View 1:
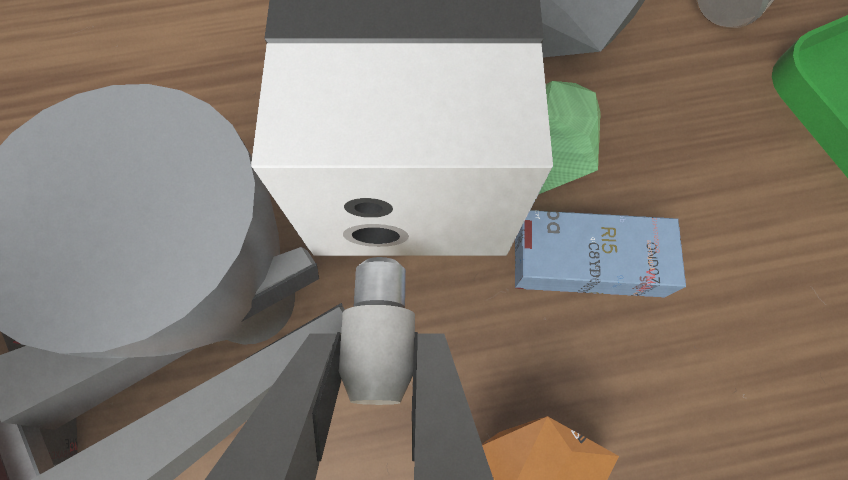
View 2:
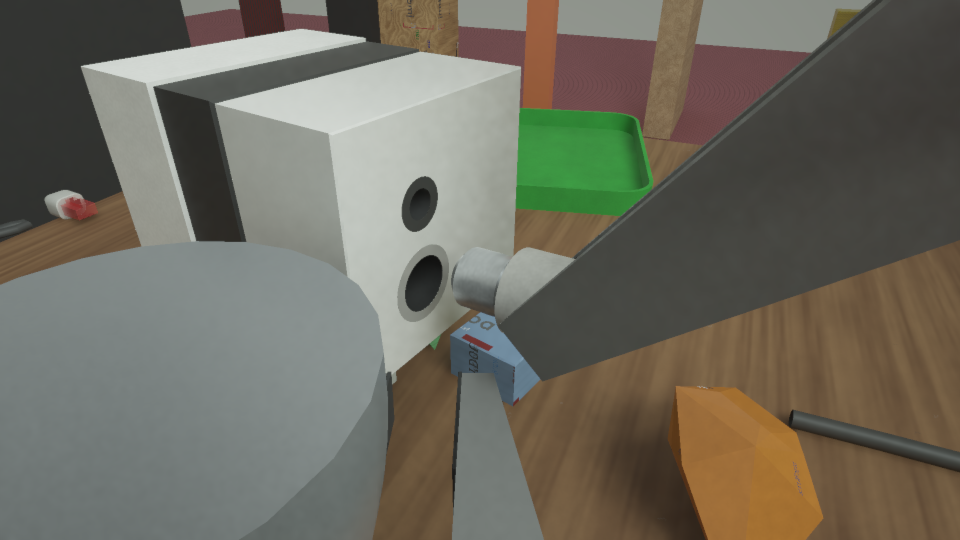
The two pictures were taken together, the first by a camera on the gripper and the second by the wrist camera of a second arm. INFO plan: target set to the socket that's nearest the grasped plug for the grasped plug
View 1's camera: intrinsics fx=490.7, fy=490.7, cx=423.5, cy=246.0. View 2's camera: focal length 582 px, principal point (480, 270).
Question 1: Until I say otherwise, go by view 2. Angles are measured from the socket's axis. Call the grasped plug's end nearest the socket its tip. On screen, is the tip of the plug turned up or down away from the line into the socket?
down
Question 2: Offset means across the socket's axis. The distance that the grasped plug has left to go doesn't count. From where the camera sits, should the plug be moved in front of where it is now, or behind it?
behind
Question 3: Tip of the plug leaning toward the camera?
No
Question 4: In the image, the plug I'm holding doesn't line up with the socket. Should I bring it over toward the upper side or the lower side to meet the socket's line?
lower
